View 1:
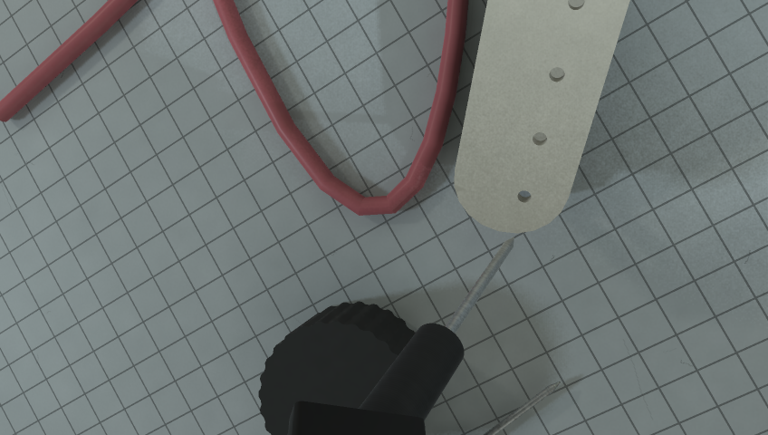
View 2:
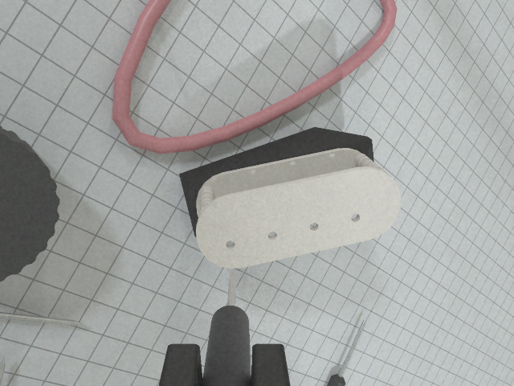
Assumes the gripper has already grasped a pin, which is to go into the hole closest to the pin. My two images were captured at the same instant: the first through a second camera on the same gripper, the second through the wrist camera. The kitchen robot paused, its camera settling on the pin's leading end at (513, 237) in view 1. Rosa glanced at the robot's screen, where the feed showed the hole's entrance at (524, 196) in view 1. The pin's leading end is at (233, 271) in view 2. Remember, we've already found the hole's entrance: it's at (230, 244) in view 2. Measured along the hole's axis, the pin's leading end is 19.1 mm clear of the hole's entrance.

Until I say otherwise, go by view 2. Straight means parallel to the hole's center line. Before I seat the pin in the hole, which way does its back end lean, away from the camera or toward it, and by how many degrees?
Toward the camera, by 12 degrees.
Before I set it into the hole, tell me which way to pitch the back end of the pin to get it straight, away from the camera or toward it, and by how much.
Away from the camera by 12°
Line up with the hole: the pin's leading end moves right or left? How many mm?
right, 0.3 mm
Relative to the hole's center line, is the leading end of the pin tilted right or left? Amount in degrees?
right, 3 degrees
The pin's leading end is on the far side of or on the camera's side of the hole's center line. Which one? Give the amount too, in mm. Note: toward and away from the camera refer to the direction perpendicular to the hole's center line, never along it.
camera's side, 0.4 mm
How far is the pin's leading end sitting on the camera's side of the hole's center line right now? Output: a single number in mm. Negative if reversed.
0.4
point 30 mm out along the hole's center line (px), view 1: (509, 264)
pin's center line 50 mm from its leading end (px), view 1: (404, 396)
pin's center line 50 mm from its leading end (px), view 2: (228, 349)
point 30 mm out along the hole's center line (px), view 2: (237, 291)
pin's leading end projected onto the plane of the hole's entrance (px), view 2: (229, 244)
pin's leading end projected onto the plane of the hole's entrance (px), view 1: (522, 197)
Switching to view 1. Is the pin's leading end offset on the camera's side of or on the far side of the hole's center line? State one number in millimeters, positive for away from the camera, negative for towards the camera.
0.3
